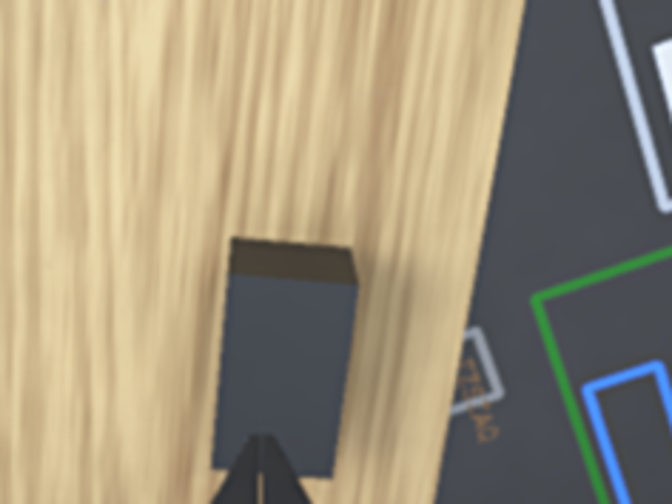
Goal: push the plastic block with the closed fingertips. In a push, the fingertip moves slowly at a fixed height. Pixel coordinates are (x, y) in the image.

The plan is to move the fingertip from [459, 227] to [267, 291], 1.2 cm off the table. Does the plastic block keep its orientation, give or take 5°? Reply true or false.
false
